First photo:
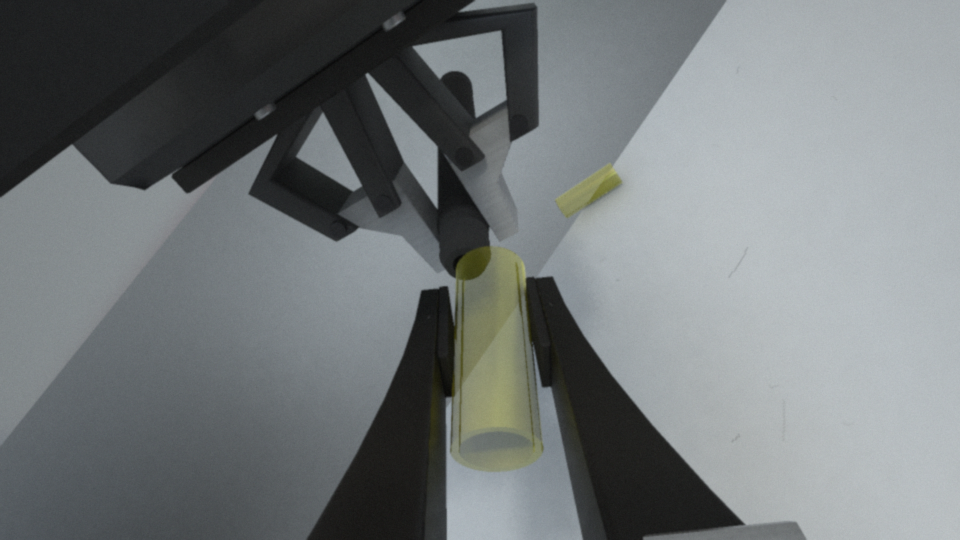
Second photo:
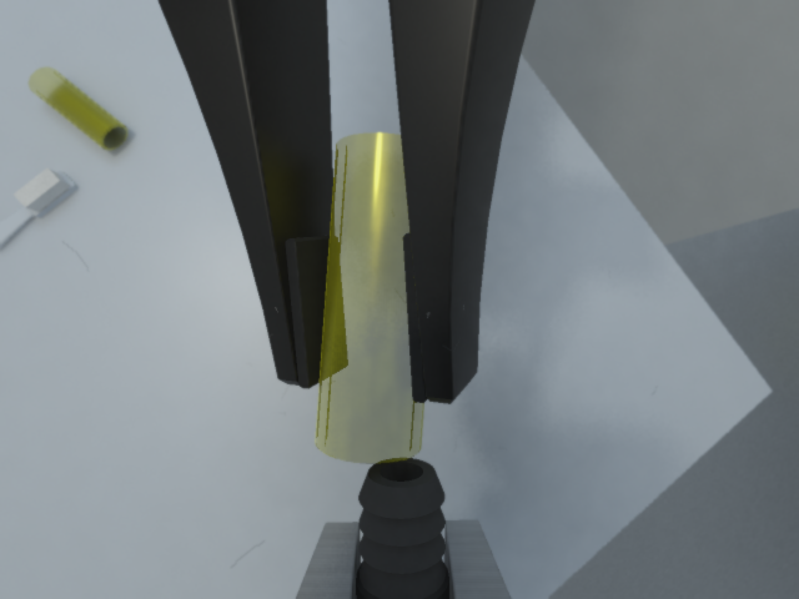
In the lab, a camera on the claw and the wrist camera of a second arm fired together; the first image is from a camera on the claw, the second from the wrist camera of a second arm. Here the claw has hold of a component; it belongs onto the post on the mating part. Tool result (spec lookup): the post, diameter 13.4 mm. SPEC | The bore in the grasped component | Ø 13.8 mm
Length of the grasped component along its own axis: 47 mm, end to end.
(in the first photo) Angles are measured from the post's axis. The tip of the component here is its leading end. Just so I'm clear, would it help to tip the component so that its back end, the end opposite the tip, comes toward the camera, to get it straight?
Yes

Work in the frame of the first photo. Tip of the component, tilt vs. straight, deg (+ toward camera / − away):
4°

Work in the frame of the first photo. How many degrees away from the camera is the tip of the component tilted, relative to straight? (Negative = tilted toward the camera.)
-4°

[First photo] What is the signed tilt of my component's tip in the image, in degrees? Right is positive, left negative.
3°

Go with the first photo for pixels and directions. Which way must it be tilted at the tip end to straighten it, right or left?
left

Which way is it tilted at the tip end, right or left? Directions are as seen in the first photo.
right

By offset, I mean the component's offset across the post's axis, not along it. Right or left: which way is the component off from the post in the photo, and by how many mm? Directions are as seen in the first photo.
Right, 5.9 mm

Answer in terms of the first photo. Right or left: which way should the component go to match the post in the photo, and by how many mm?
Left, 5.9 mm

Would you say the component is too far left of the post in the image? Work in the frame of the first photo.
No
